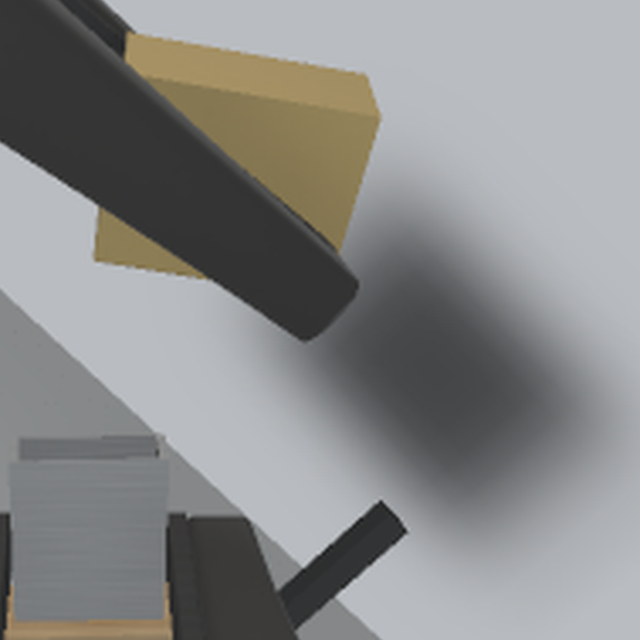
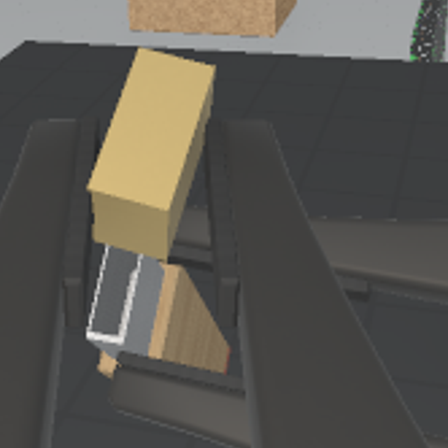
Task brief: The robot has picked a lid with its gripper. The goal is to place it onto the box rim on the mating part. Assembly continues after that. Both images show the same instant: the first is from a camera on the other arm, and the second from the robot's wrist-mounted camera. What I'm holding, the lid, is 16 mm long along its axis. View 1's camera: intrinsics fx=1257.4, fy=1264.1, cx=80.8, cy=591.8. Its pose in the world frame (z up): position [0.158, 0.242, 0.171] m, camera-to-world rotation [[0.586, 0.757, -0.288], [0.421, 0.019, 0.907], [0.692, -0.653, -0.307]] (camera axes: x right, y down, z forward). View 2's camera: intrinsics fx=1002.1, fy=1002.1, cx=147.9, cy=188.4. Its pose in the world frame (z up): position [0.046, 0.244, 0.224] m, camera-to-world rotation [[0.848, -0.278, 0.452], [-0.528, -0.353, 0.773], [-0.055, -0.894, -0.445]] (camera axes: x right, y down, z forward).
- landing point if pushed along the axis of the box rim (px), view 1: (196, 481)
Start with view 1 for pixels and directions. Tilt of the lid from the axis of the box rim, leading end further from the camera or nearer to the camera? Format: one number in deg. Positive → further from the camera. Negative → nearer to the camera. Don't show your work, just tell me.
8
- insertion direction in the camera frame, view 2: [0.17, 0.32, 0.93]
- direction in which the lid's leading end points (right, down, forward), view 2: [0.00, 0.43, 0.90]
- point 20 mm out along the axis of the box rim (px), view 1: (87, 261)
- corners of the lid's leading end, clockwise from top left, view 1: (97, 213), (315, 250), (325, 301), (92, 262)
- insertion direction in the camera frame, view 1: [0.00, 0.84, 0.55]
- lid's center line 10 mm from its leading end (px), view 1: (233, 148)
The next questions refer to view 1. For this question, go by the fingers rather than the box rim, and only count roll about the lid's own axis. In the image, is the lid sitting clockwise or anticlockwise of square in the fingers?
clockwise
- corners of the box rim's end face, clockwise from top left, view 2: (108, 234), (145, 240), (122, 344), (85, 337)
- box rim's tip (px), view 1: (88, 447)
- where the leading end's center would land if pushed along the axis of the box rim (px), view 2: (177, 231)
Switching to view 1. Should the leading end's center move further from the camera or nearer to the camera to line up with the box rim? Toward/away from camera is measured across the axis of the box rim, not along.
further
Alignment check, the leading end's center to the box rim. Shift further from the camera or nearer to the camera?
further
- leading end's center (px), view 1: (208, 256)
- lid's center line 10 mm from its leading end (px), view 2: (153, 149)
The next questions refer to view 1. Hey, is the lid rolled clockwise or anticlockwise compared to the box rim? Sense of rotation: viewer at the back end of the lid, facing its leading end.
clockwise
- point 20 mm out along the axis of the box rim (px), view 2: (86, 255)
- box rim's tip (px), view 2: (115, 288)
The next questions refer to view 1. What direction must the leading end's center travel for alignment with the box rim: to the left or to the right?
left
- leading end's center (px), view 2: (152, 184)
